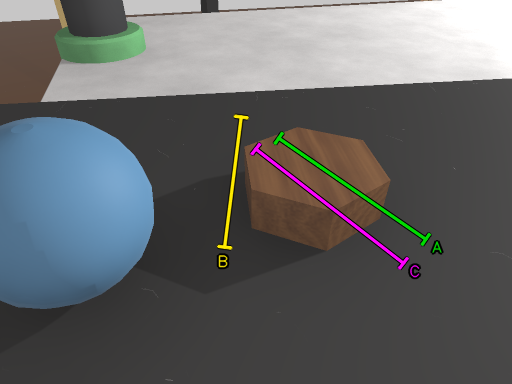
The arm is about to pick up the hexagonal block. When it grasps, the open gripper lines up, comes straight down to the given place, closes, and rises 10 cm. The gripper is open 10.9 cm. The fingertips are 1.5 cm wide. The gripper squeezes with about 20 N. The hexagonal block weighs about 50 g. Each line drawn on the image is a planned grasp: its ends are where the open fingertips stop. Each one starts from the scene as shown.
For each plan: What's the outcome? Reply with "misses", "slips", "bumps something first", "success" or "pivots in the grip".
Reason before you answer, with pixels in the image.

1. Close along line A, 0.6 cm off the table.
Open fingertips: (278, 138) and (425, 239)
Way in: clear.
The fingers overlap it by 1.8 cm from their tips.
Width at the pads: 6.3 cm
Once gripped, the pads press on it head-on.
Weight: about 50 g
Center of mass: (310, 181), 2.0 cm horizontally from the middle of where it's gripped
The pads can hold that.
Answer: success

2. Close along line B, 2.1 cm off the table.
Open fingertips: (224, 247) and (241, 117)
Way in: clear.
The fingers overlap it by 0.2 cm from their tips.
They meet a corner or a slope.
That's too steep for friction to hold.
Answer: slips
